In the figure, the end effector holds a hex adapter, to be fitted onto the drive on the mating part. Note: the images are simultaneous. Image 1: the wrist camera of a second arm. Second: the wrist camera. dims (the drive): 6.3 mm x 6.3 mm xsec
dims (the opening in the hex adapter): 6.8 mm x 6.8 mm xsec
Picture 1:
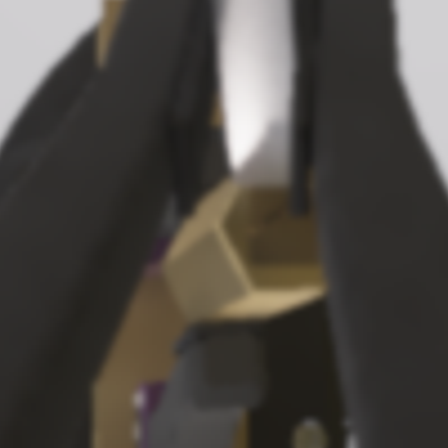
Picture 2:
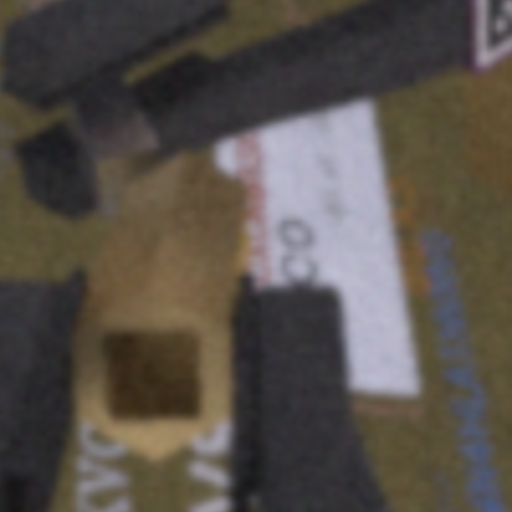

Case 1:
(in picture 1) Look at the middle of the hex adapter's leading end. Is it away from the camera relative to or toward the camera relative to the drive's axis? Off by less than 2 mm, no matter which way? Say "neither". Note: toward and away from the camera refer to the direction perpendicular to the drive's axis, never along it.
Toward
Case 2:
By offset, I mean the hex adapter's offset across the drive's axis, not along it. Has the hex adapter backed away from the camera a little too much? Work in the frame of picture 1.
No
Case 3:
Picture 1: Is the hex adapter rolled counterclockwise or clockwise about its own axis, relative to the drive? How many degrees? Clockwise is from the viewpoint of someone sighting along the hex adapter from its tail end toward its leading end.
5° clockwise
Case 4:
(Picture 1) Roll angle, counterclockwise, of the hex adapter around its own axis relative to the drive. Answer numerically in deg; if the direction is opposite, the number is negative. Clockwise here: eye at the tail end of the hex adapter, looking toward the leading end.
-5
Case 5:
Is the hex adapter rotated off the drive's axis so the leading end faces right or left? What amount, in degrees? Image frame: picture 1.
14° right
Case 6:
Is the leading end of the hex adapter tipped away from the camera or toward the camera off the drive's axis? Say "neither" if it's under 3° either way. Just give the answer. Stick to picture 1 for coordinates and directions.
Toward
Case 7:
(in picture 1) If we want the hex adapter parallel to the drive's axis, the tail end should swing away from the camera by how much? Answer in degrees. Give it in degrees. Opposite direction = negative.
-21
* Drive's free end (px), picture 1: (269, 150)
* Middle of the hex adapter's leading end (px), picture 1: (286, 224)
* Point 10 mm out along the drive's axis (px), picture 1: (274, 207)
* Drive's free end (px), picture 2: (132, 183)
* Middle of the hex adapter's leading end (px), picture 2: (189, 216)
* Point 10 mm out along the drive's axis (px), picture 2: (159, 242)
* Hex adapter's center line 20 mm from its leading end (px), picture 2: (168, 305)
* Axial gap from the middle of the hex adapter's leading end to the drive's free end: 5.5 mm
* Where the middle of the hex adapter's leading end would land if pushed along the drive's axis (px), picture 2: (173, 185)
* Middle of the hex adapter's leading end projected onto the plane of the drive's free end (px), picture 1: (284, 193)
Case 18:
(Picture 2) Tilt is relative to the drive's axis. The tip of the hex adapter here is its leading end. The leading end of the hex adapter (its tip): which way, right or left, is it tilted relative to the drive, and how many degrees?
Right, 13°
